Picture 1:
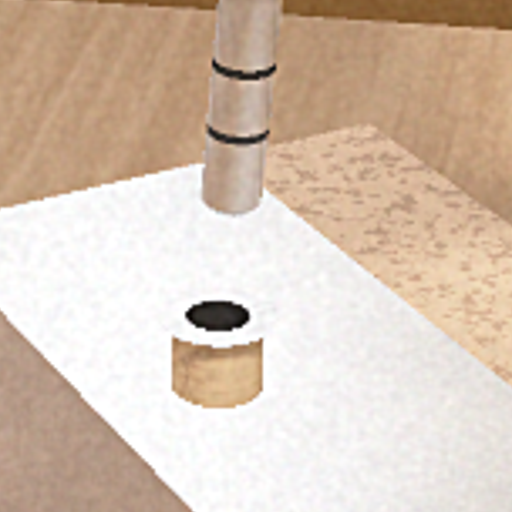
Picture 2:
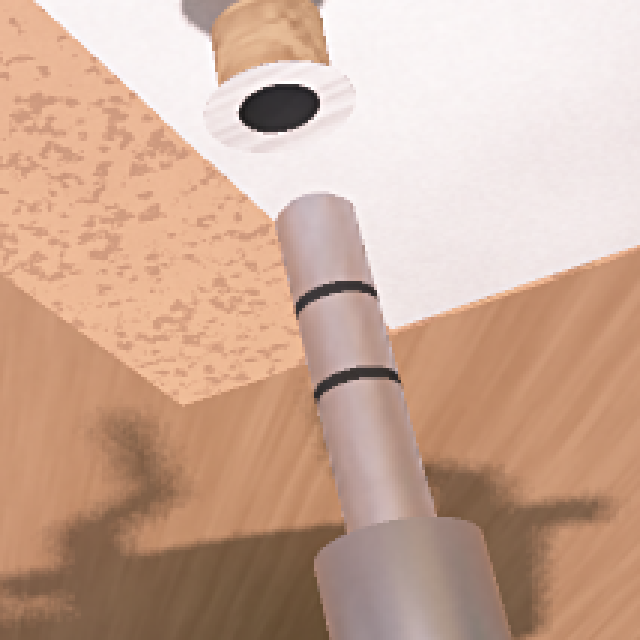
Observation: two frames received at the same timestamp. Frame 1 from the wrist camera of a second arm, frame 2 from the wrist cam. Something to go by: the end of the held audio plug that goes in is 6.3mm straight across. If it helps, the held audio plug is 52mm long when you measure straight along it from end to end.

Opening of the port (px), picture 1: x=218, y=316
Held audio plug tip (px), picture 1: x=230, y=206
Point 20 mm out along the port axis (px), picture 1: x=221, y=150
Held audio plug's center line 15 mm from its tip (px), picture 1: x=242, y=79
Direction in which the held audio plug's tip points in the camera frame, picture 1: [0.02, 0.87, 0.49]
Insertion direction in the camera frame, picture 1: [0.08, 0.88, 0.47]
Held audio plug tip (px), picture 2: x=312, y=208
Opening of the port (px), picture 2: x=279, y=107
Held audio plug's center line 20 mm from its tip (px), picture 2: x=367, y=427
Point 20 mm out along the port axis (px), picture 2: x=311, y=306
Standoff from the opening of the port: 12.2 mm
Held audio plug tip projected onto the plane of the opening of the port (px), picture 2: x=292, y=90
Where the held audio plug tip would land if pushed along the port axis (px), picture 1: x=227, y=305
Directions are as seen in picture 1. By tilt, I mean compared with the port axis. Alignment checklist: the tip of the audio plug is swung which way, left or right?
left
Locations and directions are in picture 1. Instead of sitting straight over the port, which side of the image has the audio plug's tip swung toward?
Left
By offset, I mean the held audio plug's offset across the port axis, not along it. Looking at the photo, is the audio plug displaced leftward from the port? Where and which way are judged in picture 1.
No
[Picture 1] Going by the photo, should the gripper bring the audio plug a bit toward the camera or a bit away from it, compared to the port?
A bit toward the camera, 2.3 mm.
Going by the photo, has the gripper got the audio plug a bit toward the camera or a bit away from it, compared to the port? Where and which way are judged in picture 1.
A bit away from the camera, 2.3 mm.
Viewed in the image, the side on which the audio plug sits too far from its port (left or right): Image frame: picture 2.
Right
